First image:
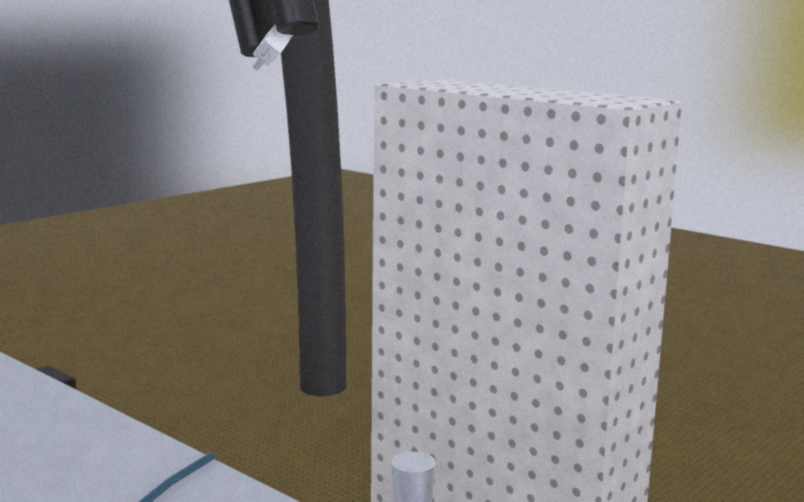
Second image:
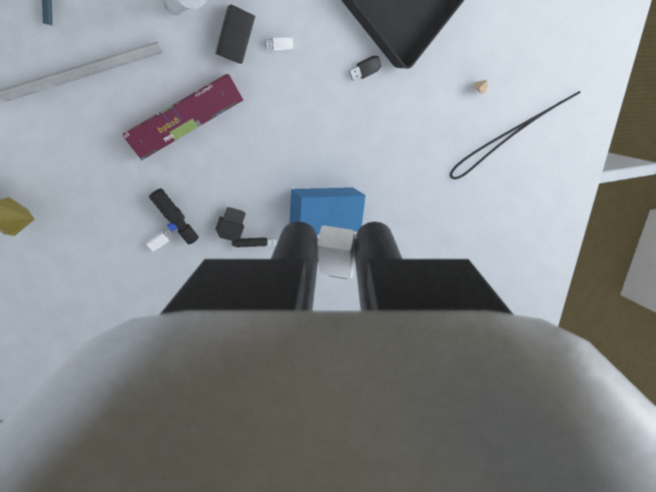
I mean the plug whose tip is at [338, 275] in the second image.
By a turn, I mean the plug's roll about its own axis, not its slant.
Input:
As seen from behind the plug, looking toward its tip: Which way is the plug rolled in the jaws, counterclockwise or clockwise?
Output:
Clockwise
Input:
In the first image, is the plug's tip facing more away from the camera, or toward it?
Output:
Toward
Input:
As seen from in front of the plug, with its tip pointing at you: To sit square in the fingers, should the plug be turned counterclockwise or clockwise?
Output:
Clockwise
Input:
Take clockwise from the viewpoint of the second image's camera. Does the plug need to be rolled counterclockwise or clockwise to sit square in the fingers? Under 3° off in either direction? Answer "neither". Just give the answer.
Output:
Counterclockwise
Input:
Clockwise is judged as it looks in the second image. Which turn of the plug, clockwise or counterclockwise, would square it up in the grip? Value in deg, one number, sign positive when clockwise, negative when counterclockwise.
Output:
-11.1
